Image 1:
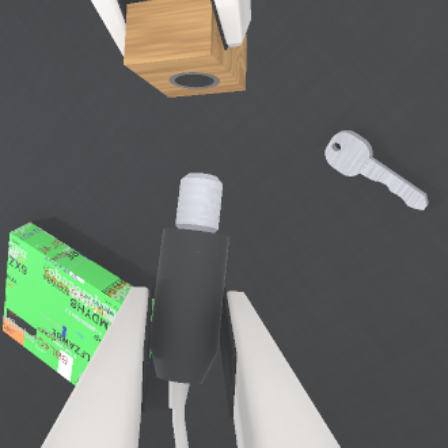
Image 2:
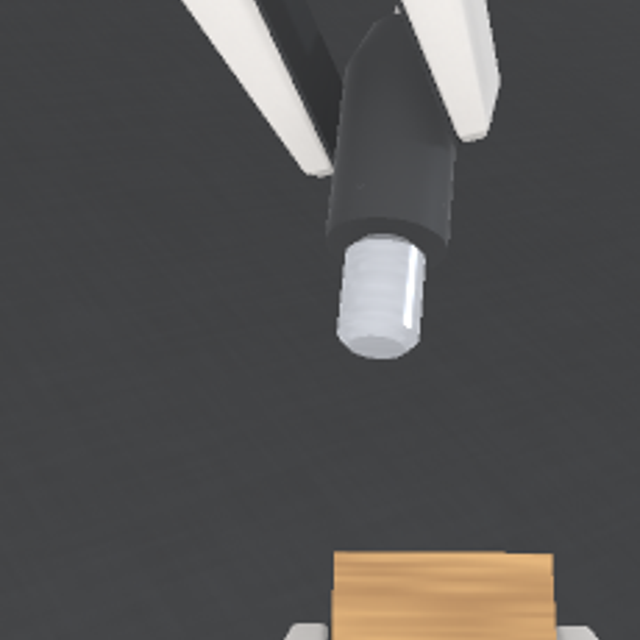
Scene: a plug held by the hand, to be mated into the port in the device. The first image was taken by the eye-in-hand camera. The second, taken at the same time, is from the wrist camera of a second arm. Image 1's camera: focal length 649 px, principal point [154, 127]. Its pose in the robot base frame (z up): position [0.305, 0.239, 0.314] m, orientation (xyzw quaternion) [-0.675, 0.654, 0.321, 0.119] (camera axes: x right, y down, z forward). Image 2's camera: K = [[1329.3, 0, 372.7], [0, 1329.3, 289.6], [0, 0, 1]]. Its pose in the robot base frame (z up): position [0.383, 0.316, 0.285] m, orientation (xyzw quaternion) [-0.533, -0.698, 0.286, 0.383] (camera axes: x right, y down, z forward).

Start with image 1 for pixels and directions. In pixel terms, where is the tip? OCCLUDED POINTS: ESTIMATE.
[202, 176]
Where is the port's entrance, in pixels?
[194, 80]
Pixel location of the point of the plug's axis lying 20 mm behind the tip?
[193, 259]
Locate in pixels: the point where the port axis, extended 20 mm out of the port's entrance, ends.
[192, 153]
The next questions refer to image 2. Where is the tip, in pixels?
[376, 347]
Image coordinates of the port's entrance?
[429, 592]
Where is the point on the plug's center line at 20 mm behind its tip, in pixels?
[390, 206]
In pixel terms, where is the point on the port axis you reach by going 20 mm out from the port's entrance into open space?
[428, 435]
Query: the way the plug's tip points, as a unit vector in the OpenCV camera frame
[-0.09, 0.90, -0.43]
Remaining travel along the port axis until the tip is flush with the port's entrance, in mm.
28.0 mm
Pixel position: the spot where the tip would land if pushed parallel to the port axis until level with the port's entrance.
[374, 571]
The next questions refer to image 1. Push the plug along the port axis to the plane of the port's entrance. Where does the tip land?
[205, 67]
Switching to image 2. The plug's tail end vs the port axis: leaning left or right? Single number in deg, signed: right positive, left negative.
4.4
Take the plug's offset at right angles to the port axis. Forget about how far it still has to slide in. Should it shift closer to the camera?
No
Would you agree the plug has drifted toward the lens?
Yes
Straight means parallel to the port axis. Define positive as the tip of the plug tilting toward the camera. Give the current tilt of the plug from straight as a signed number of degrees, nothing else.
-2.0
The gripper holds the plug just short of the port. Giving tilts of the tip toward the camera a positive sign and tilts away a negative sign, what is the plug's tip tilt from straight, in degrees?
-2.0°
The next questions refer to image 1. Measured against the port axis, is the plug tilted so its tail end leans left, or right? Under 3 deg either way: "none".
Left
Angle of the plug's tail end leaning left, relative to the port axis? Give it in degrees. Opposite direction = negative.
4.8
